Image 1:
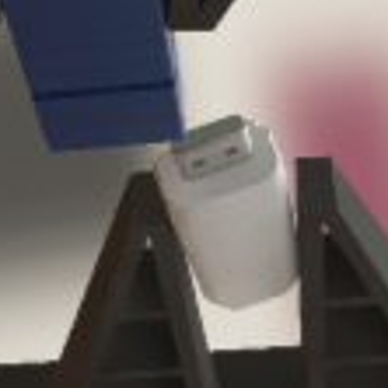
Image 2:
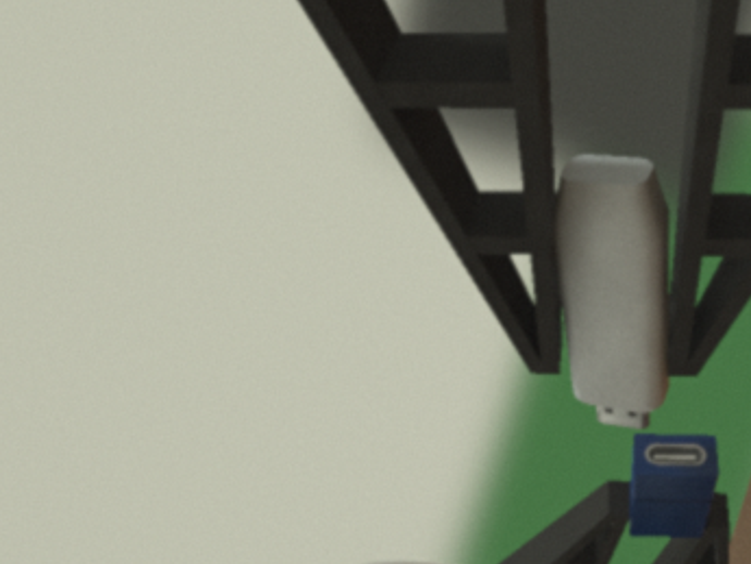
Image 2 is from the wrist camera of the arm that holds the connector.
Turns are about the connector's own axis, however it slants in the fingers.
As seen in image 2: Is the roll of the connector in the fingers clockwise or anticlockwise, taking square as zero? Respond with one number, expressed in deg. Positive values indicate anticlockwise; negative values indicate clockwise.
-14
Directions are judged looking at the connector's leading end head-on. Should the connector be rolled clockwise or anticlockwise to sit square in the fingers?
clockwise
